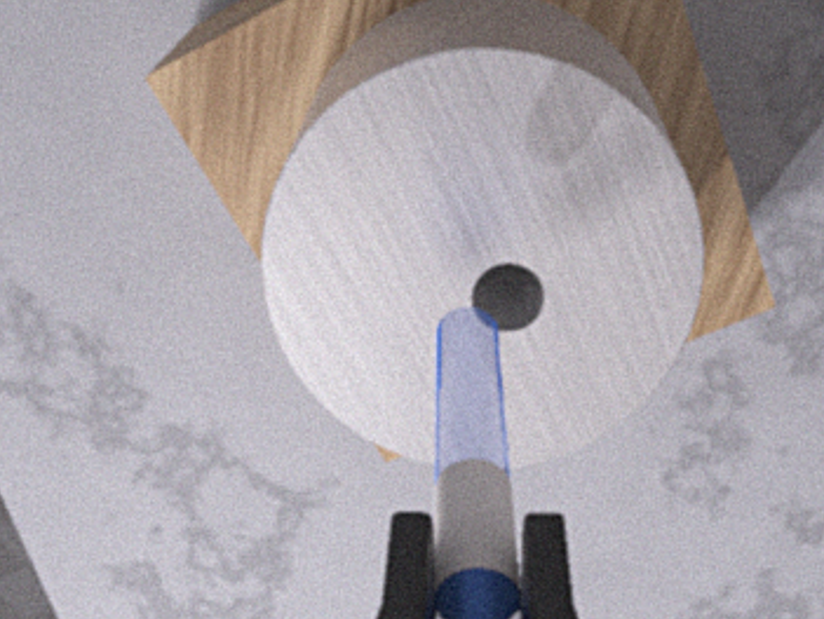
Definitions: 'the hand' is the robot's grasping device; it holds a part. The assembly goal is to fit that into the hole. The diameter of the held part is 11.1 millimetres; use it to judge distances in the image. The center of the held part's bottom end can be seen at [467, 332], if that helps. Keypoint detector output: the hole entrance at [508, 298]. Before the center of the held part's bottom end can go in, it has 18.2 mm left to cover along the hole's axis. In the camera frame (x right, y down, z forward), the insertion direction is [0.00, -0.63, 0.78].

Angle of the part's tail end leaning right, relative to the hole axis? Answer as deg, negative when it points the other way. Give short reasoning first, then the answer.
Tip at [467, 332]
50 mm back along its center line: [473, 504]
If it were straight, that would be at [463, 495]
The difference has a component of 9.8 px right
At about 7.07 px/mm, that's 9.8 / 7.07 = 1.4 mm
Its tail end leans asin(1.4 / 50) = 2° that way, so its tip points left
So: 2
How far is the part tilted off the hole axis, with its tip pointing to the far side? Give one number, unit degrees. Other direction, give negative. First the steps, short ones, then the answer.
If it were straight, the part would be seen about 27° from end-on
It's seen about 29° from end-on
Its tail end leans 29 - 27 = 2° to the far side, so its tip points to the near side
So: -2
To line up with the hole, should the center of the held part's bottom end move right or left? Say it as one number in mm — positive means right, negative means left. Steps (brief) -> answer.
Tip at [467, 332], hole at [508, 298]
Gap along the axis ≈ 18.2 mm
Pushed straight in, it lands at [468, 289]
Its miss has a component of 39.9 px left
Scale that way ≈ 5.19 px/mm
Offset = 39.9 / 5.19 = 7.7 mm
So: 7.7
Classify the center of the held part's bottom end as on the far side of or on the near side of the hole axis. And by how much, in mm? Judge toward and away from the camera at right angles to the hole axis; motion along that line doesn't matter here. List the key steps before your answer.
Tip at [467, 332], hole at [508, 298]
Gap along the axis ≈ 18.2 mm
Pushed straight in, it lands at [468, 289]
Its miss has a component of 9.7 px to the near side
Scale that way ≈ 4.86 px/mm
Offset = 9.7 / 4.86 = 2.0 mm
So: 2.0 mm to the near side
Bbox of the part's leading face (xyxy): [439, 307, 495, 357]
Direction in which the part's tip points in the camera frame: [-0.03, -0.66, 0.75]
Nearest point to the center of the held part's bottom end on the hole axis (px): [510, 342]
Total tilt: 2 deg
